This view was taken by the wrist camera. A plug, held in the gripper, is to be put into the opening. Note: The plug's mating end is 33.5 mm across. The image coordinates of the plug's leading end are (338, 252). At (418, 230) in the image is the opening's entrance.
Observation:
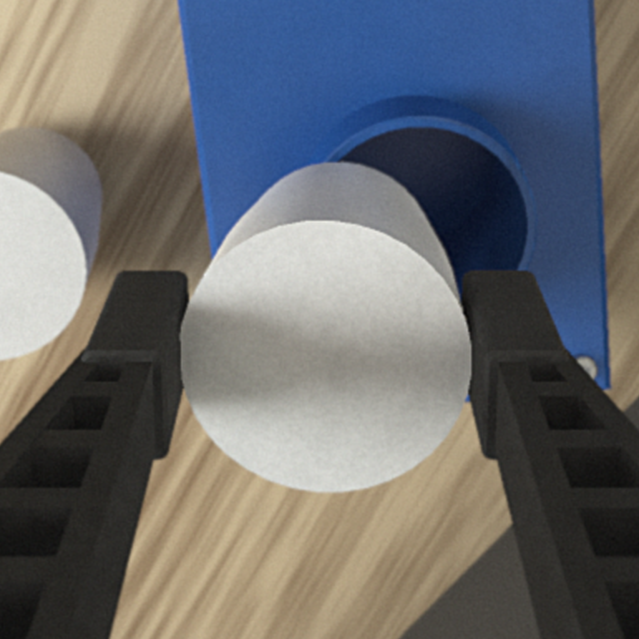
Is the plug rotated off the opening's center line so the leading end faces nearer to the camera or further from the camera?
Further
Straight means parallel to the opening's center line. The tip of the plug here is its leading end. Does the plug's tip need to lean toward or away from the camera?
It needs to lean toward the camera.
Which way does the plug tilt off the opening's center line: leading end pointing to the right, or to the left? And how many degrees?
3° right
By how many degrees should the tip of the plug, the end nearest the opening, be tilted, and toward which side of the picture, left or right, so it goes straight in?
3° to the left
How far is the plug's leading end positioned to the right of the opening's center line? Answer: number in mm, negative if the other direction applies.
-12.6
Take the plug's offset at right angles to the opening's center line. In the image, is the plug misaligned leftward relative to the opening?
Yes
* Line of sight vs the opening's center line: 23°
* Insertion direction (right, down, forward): [0.00, -0.24, 0.97]
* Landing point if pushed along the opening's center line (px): (337, 232)
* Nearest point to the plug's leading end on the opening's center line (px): (422, 250)
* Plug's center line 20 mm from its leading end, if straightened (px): (340, 314)
